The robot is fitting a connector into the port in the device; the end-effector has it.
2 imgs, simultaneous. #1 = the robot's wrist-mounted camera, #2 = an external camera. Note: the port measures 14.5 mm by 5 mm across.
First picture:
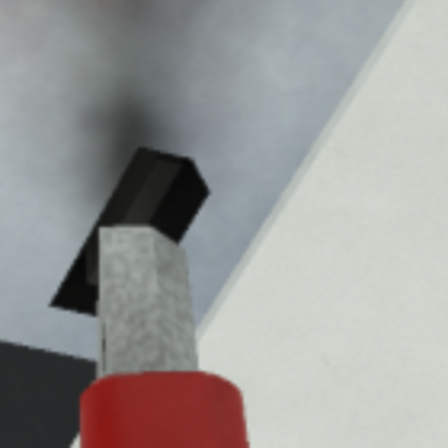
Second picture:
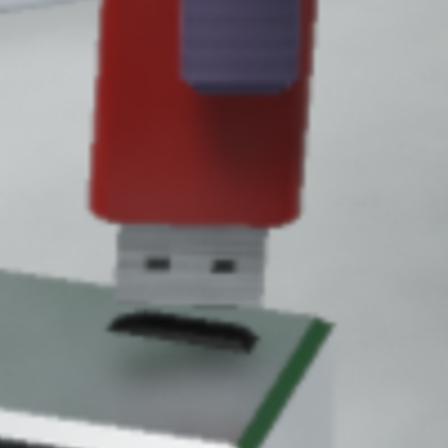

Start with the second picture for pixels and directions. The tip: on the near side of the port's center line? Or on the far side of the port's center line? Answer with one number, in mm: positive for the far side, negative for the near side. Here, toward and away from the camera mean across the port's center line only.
0.0

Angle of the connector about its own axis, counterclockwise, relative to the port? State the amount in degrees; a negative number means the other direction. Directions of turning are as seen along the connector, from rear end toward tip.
+20

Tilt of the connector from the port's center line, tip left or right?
left

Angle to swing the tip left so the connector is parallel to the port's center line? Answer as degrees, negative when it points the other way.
-3

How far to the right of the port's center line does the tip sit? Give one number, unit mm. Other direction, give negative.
+0.2

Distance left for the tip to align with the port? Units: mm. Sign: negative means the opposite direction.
+0.2
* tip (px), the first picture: (140, 300)
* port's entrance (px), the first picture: (134, 238)
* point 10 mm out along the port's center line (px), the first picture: (149, 416)
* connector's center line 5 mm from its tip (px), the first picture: (148, 394)
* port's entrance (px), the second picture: (185, 329)
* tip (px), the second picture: (187, 295)
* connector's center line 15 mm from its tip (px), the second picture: (198, 149)
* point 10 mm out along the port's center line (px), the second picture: (186, 234)
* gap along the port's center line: 3.6 mm
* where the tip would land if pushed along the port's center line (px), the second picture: (187, 329)
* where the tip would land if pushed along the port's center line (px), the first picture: (135, 240)
